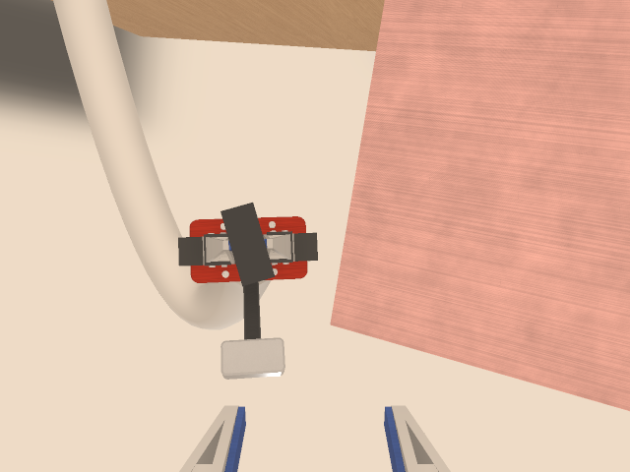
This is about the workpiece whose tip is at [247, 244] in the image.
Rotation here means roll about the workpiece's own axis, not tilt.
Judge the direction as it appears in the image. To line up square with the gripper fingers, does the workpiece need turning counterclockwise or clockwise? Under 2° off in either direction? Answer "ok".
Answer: clockwise

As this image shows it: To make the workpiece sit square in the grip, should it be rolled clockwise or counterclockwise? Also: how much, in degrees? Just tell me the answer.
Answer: 14° clockwise

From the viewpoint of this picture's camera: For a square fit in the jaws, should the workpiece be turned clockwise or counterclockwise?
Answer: clockwise
